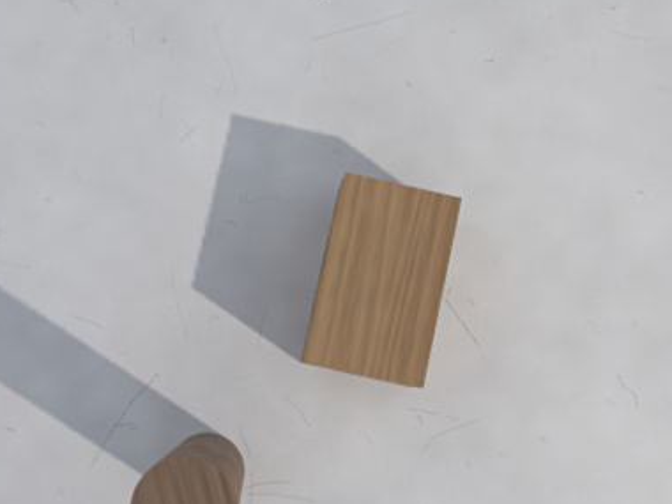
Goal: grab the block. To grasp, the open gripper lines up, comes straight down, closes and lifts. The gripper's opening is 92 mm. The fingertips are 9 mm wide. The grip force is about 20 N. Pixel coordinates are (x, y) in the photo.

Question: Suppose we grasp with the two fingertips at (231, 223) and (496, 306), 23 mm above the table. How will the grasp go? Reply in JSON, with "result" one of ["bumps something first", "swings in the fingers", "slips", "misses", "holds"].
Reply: {"result": "holds"}
